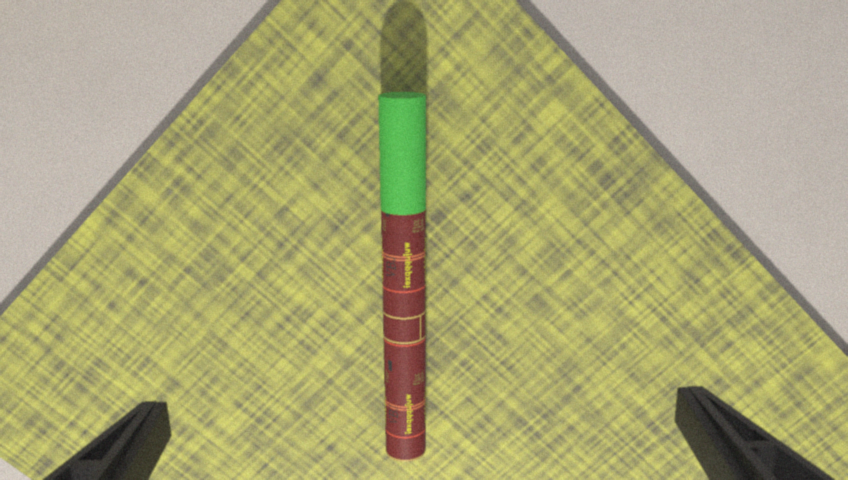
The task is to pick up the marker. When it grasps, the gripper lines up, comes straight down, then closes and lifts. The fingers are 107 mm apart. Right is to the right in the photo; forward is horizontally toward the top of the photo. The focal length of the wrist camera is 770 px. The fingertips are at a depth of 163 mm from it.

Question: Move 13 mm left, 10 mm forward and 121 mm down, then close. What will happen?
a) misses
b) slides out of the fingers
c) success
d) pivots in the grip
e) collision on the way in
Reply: c

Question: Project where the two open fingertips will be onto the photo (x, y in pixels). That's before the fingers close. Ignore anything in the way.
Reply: [232, 211] and [532, 203]

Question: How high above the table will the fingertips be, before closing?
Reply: 7 mm

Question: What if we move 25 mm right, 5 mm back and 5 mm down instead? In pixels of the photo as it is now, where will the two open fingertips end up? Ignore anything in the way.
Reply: [292, 424] and [776, 411]

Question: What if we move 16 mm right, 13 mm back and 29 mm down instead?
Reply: [275, 398] and [696, 386]
